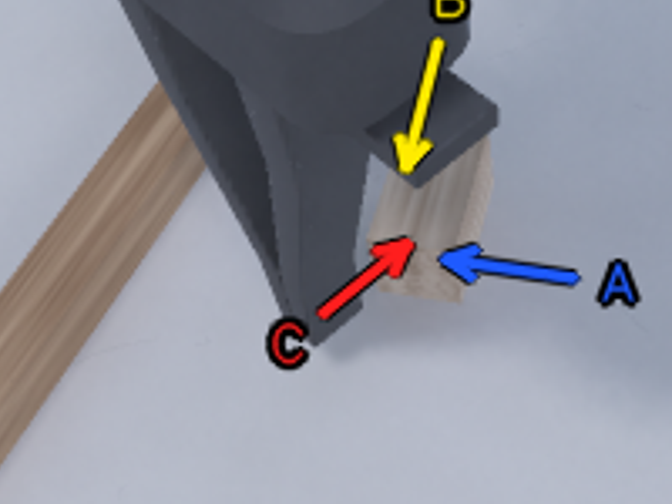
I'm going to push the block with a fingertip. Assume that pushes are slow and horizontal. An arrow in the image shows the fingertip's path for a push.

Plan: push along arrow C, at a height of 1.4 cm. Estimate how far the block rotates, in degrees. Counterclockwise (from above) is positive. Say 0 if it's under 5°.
0
